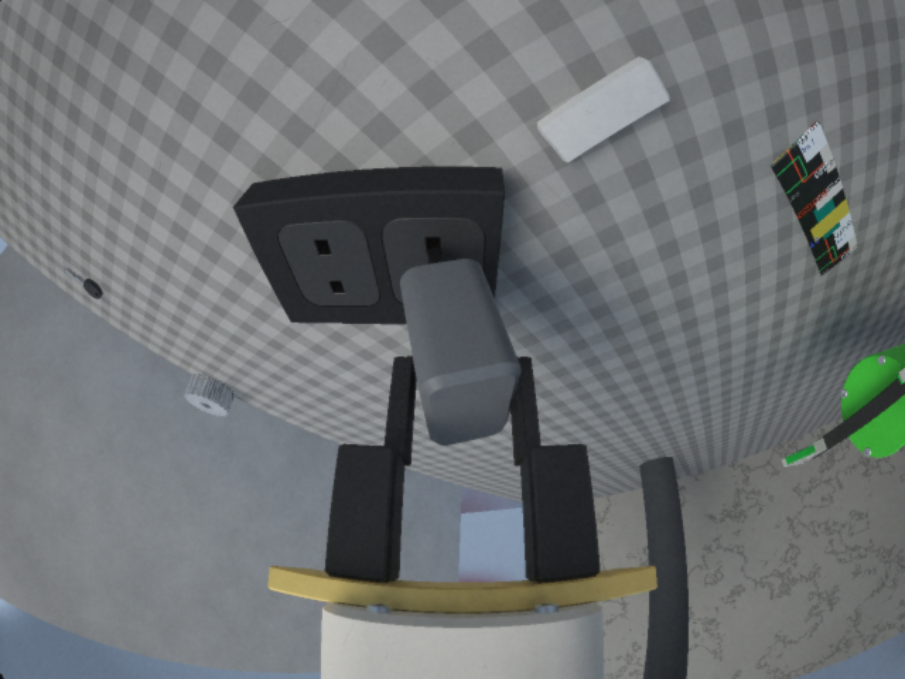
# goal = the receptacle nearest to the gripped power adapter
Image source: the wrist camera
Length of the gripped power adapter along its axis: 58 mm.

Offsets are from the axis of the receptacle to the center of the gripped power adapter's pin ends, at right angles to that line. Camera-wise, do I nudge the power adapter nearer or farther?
nearer
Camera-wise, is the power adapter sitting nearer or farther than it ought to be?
farther
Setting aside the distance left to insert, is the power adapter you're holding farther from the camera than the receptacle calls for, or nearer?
Farther
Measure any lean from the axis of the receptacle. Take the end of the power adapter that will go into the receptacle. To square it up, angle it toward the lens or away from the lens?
Toward the lens
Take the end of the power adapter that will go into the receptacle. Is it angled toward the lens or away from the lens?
Away from the lens
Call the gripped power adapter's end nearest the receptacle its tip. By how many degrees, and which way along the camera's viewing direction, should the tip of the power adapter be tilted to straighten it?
3° toward the camera
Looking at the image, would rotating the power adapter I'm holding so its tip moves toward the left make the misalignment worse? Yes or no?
Yes
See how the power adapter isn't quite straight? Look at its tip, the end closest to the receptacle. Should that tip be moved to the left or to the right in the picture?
Right
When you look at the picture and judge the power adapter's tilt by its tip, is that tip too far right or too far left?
The tip is too far left.
